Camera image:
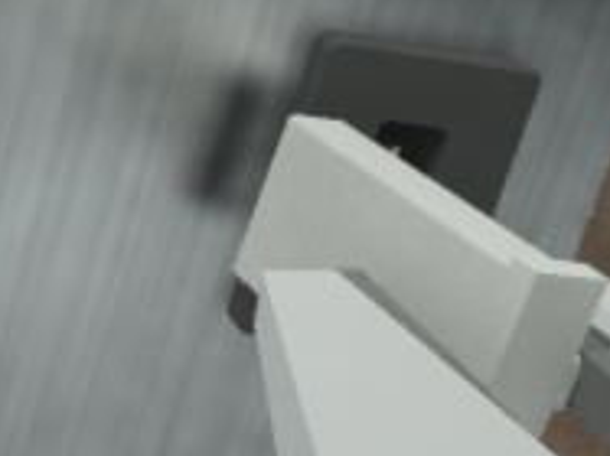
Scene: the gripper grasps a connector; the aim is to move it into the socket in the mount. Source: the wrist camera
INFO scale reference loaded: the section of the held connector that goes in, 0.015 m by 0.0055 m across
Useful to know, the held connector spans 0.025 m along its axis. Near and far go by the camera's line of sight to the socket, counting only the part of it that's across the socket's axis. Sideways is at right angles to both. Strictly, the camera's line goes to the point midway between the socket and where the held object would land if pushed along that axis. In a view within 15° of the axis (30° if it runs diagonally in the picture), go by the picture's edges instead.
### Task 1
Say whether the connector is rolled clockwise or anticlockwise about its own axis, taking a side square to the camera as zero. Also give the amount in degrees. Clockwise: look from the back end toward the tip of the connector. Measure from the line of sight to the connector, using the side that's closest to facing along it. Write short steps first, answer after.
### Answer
Across its tip, its midline runs from x=256, y=274 to x=315, y=116
Square to the camera, that would run from x=227, y=263 to x=345, y=128
So it's rolled about 26° anticlockwise
=> anticlockwise, 26 deg

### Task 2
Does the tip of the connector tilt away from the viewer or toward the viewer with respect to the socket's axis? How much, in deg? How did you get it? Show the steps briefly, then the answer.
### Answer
Tip at x=285, y=196
20 mm back along its center line: x=470, y=338
If it were straight, that would be at x=426, y=331
The difference has a component of 37.7 px away from the viewer
At about 12.23 px/mm, that's 37.7 / 12.23 = 3.1 mm
Its back end leans asin(3.1 / 20) = 9° that way, so its tip points toward the viewer
=> toward, 9 deg

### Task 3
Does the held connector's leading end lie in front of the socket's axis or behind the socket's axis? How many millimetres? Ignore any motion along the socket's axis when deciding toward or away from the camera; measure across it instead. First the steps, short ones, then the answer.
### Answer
Tip at x=285, y=196, socket at x=388, y=206
Gap along the axis ≈ 3.0 mm
Pushed straight in, it lands at x=268, y=179
Its miss has a component of 100.7 px toward the viewer
Scale that way ≈ 10.28 px/mm
Offset = 100.7 / 10.28 = 9.8 mm
=> in front, 9.8 mm

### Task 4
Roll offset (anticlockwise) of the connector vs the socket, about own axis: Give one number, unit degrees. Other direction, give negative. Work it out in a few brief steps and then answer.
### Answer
Across its tip, its midline runs from x=256, y=274 to x=315, y=116
Matched to the socket, that would run from x=260, y=274 to x=312, y=116
So it's rolled about 3° clockwise
=> -3

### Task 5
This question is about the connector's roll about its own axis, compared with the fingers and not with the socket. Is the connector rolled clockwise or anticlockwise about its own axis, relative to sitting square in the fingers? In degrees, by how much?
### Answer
clockwise, 12 deg

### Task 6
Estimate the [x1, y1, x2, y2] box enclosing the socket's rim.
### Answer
[327, 119, 451, 291]

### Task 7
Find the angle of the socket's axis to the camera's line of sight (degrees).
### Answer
40 deg

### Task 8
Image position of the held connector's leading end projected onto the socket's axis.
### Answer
x=408, y=223
